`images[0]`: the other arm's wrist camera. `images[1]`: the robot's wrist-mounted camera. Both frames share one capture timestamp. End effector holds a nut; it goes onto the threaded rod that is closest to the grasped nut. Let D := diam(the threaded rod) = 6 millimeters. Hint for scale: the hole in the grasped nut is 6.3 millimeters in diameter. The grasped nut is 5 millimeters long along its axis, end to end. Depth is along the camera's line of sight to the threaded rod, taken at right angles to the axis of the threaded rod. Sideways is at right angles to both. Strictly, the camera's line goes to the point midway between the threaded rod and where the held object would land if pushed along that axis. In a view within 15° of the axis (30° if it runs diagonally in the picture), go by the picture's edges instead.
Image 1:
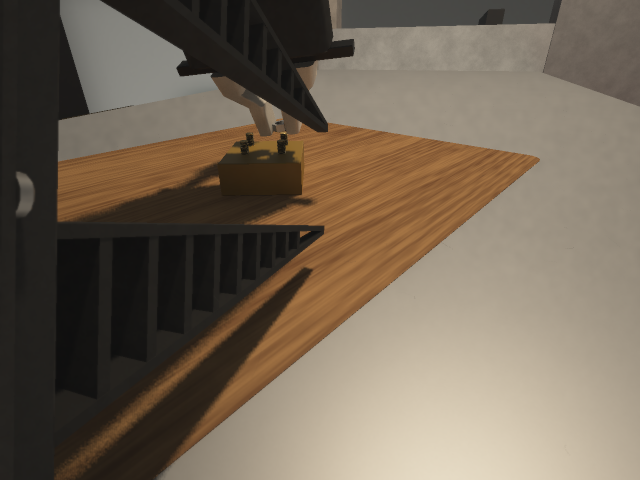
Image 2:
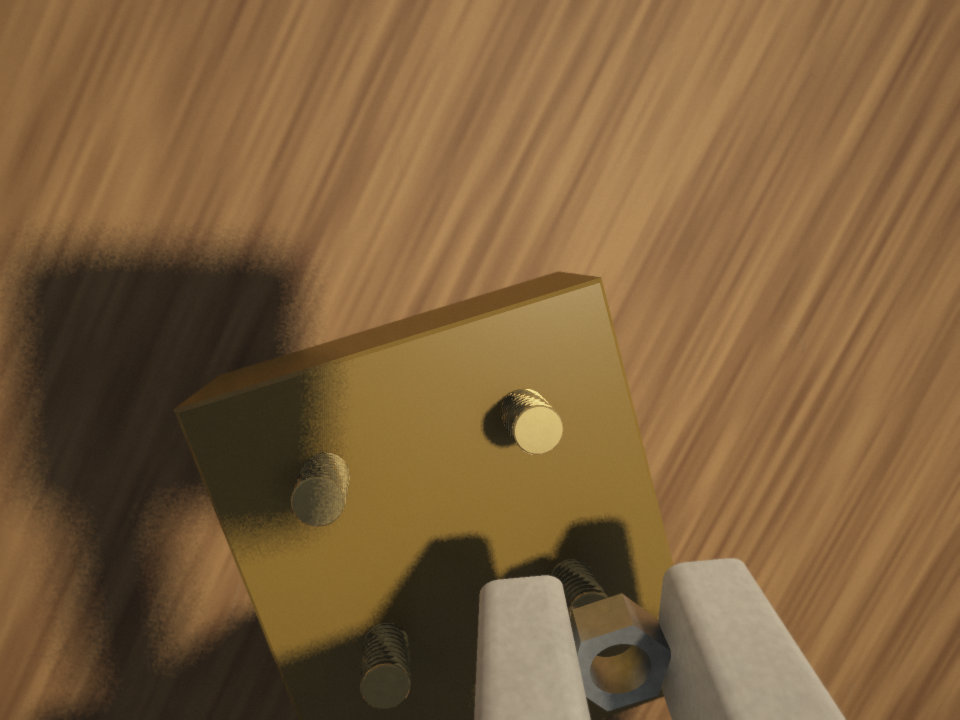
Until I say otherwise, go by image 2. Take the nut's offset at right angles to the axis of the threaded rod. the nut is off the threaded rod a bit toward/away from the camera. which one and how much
toward, 1.6 mm
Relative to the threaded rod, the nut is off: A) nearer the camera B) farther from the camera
A
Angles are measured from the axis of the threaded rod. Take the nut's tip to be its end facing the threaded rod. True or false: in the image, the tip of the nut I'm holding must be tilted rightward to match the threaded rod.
False
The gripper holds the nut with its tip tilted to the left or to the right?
The tip is tilted to the right.
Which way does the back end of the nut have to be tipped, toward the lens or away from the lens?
Toward the lens
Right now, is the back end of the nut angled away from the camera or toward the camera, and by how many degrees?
Away from the camera, 5 degrees
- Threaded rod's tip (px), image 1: (281, 140)
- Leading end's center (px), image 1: (281, 130)
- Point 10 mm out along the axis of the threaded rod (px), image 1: (280, 125)
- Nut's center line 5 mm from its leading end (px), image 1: (279, 122)
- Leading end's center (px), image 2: (608, 633)
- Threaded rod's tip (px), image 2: (591, 615)
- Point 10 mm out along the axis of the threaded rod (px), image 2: (620, 667)
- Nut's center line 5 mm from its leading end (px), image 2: (620, 668)
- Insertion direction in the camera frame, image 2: [-0.13, -0.17, 0.98]
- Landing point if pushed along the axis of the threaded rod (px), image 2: (590, 601)
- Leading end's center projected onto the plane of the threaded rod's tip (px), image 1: (281, 139)
